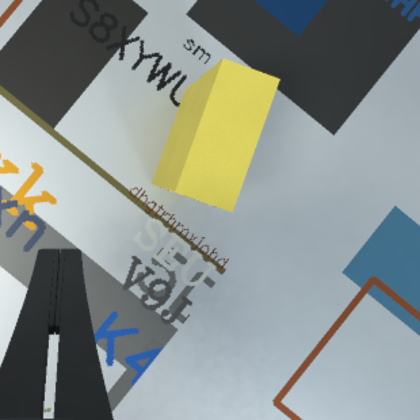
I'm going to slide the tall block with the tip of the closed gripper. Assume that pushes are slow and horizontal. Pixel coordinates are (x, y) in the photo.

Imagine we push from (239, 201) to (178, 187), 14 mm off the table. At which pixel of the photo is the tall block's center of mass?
(204, 140)

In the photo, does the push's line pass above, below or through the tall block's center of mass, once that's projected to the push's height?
Below it

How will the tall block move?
It slides, and turns clockwise by about 25° (seen from above).
